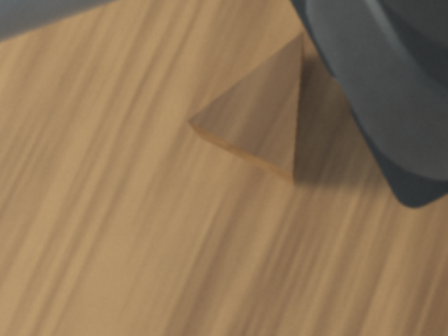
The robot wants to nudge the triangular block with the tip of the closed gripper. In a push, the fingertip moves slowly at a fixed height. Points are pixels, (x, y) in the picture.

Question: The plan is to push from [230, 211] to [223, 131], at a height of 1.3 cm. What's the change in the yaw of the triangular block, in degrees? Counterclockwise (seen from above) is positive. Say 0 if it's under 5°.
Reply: -32
